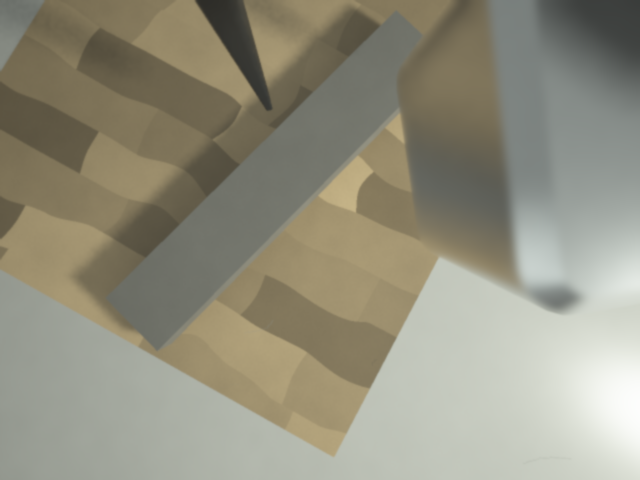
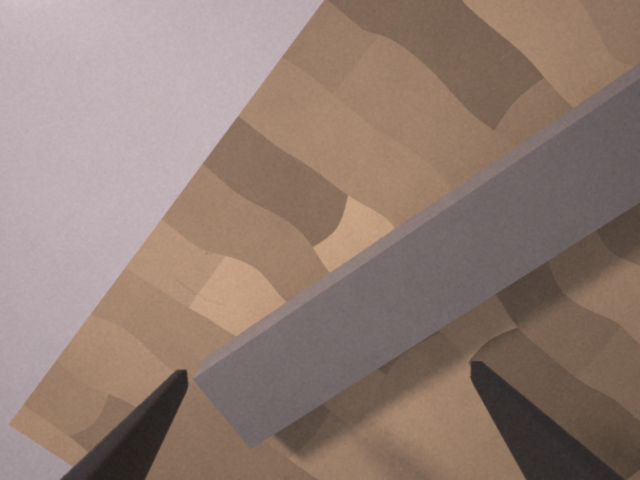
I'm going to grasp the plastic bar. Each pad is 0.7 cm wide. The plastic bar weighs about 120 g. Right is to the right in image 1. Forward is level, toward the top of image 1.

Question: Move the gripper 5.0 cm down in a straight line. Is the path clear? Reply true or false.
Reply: false
